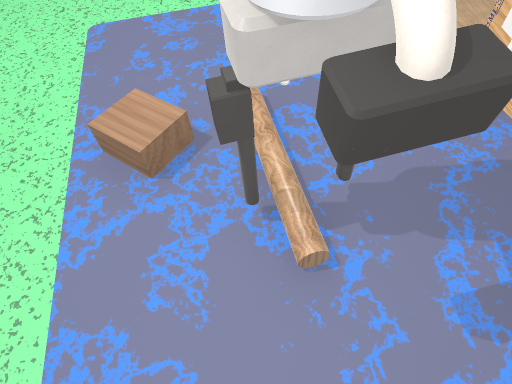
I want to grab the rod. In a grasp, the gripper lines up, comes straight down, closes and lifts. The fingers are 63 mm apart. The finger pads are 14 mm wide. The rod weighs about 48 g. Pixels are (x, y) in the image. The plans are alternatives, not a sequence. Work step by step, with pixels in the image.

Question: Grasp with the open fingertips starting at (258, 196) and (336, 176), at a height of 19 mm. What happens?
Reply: Way in: clear.
The fingers overlap it by 4 mm from their tips.
They meet a corner or a slope.
That's too steep for friction to hold.
Answer: It slips out as the fingers close.

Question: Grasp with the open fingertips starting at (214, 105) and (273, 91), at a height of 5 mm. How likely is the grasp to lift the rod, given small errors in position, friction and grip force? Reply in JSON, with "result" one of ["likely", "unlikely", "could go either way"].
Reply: Way in: clear.
The fingers overlap it by 18 mm from their tips.
Width at the pads: 22 mm
Once gripped, the pads press on it head-on.
Weight: about 48 g
Center of mass: (273, 157), 94 mm horizontally from the middle of where it's gripped
The pads can hold that.
Answer: {"result": "likely"}

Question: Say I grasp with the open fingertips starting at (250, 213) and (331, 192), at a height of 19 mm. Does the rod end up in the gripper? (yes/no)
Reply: Way in: clear.
The fingers overlap it by 4 mm from their tips.
They meet a corner or a slope.
That's too steep for friction to hold.
Answer: no

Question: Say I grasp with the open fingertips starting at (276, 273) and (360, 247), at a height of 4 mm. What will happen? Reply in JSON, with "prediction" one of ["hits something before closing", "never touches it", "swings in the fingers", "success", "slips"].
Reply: Way in: clear.
The fingers overlap it by 19 mm from their tips.
Width at the pads: 22 mm
Once gripped, the pads press on it head-on.
Weight: about 48 g
Center of mass: (273, 157), 95 mm horizontally from the middle of where it's gripped
The pads can hold that.
Answer: {"prediction": "success"}

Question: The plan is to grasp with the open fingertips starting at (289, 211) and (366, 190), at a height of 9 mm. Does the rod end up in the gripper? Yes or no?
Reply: Way in: a finger hits the rod at (289, 204).
Answer: No

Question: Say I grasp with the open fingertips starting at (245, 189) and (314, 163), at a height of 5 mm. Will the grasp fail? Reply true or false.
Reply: Way in: clear.
The fingers overlap it by 18 mm from their tips.
Width at the pads: 23 mm
Once gripped, the pads press on it about 10° from head-on.
Weight: about 48 g
Center of mass: (273, 157), 17 mm horizontally from the middle of where it's gripped
The pads can hold that.
Answer: false
